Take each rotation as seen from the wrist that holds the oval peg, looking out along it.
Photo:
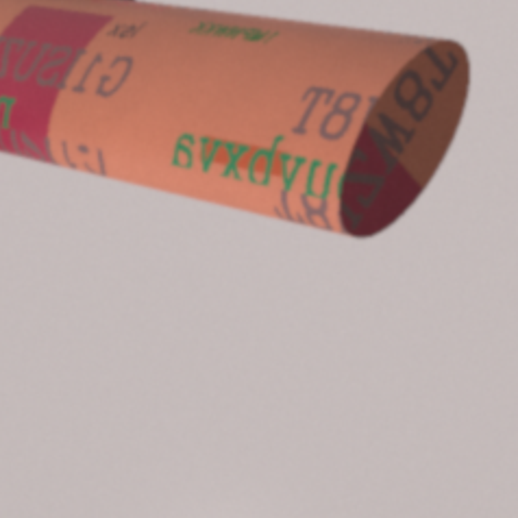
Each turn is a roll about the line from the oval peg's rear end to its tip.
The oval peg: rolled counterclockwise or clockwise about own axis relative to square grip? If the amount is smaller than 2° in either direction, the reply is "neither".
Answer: Clockwise
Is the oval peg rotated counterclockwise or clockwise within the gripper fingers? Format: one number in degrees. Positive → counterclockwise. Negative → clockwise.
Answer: -11
